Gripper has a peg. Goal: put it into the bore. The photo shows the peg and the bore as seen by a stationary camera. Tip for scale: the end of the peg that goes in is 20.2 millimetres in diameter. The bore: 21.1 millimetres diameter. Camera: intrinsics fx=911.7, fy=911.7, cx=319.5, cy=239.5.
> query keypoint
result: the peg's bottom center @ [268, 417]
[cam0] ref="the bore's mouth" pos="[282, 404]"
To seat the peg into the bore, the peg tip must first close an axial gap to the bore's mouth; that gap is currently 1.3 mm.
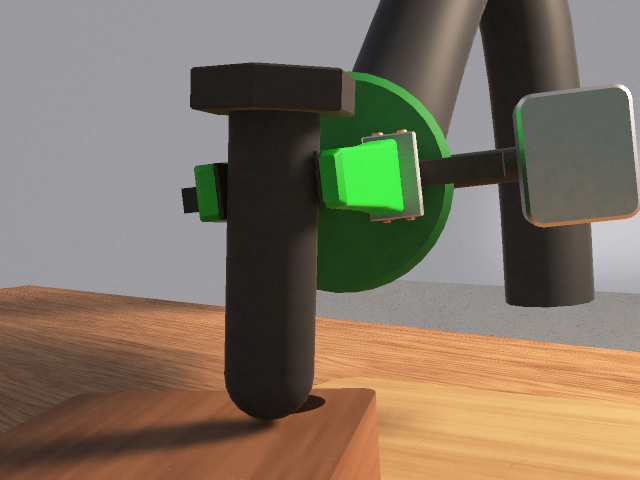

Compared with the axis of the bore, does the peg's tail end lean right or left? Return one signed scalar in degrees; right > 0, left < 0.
+5
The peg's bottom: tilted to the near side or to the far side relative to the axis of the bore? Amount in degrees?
1° to the far side
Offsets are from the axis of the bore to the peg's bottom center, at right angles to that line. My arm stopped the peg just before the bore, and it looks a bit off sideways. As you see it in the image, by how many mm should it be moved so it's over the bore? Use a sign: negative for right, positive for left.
-3.5 mm
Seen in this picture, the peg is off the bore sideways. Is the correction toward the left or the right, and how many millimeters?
Toward the right, 3.5 mm
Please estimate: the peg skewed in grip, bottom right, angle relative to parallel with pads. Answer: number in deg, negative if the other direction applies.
-8
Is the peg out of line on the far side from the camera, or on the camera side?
On the camera side, 17.3 mm.
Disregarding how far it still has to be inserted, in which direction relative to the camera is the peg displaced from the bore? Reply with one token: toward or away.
toward
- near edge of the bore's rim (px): [283, 414]
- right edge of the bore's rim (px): [325, 400]
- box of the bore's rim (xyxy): [239, 393, 325, 415]
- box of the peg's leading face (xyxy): [259, 415, 277, 420]
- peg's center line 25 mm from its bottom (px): [270, 307]
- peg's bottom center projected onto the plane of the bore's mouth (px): [268, 423]
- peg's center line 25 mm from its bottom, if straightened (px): [261, 307]
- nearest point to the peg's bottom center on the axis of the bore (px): [282, 398]
